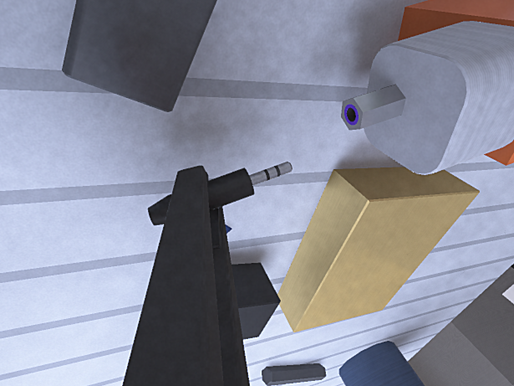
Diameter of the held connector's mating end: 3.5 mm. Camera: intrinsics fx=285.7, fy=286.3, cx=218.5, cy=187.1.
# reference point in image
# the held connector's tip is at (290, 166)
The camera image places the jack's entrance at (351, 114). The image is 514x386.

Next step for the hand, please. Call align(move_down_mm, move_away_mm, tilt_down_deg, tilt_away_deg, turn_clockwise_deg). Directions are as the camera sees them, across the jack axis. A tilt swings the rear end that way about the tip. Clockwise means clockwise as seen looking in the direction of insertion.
align(-8.7, -8.7, -1, -3, 0)
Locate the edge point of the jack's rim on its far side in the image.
(347, 116)
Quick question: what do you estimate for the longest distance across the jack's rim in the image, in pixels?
14
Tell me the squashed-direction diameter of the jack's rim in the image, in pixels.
9
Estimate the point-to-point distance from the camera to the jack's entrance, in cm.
9.4 cm
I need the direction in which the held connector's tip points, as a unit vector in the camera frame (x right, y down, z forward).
[0.94, -0.34, 0.06]
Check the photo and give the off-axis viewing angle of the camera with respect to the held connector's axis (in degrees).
72
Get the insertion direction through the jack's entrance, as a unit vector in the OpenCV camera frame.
[0.94, -0.32, 0.12]
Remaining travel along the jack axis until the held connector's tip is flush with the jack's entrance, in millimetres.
18.7 mm
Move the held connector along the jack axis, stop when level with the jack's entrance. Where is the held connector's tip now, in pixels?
(343, 147)
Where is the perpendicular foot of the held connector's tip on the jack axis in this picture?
(292, 134)
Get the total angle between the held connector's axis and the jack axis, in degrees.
4
